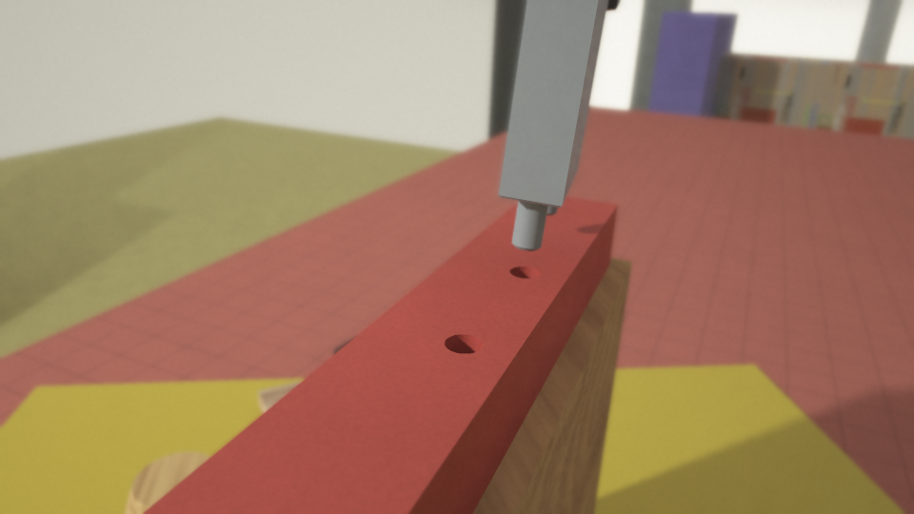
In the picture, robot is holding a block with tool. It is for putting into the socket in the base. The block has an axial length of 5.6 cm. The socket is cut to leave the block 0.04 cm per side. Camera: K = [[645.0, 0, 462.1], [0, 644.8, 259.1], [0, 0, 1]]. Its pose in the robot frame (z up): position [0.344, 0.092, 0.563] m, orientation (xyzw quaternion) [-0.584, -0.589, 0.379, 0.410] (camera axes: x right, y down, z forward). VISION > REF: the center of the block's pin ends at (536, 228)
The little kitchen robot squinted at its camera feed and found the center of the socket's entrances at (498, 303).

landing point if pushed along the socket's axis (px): (533, 262)
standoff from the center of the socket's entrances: 7.4 mm
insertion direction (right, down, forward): [-0.04, 0.93, 0.38]
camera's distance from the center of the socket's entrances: 11.6 cm
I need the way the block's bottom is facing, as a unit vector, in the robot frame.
[0.08, -0.09, -0.99]
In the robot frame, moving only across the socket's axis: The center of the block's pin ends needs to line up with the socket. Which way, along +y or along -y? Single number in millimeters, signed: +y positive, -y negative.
-8.8
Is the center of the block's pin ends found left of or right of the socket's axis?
right
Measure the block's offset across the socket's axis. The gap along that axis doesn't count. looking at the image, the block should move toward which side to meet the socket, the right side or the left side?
the left side
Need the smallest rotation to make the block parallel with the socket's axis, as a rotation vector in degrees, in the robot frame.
[5, 5, 0]
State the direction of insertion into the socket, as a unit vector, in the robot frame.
[0.00, 0.00, -1.00]
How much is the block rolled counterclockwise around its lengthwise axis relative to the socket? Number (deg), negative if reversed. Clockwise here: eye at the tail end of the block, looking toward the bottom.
9
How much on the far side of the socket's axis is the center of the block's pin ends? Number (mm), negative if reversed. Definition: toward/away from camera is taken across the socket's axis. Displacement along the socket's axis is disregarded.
21.3
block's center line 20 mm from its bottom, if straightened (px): (545, 130)
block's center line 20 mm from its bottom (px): (552, 130)
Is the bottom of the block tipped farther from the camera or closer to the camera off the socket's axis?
closer
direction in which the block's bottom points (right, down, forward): [-0.13, 0.95, 0.29]
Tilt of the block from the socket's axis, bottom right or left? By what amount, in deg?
4° left
